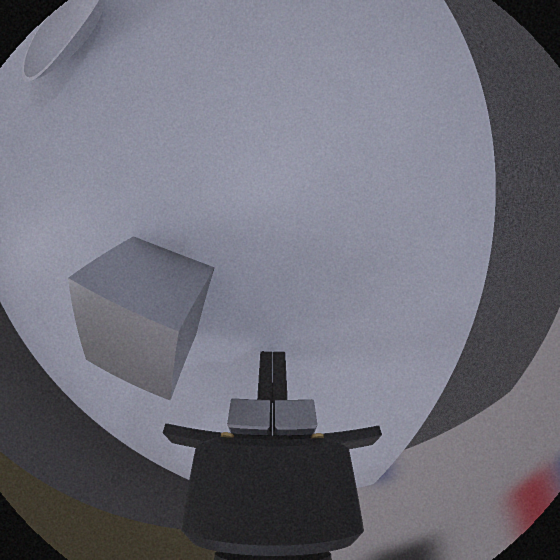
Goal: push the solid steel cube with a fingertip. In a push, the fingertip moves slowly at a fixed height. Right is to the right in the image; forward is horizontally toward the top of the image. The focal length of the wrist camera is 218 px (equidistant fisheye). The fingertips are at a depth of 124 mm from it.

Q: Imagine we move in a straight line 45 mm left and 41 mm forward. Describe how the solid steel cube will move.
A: It slides, and turns counterclockwise by about 20° (seen from above).

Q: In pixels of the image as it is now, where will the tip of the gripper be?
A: (185, 300)

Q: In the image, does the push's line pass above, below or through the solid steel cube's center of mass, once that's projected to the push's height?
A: Above it

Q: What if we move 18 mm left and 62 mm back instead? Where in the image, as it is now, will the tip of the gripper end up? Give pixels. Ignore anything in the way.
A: (252, 408)
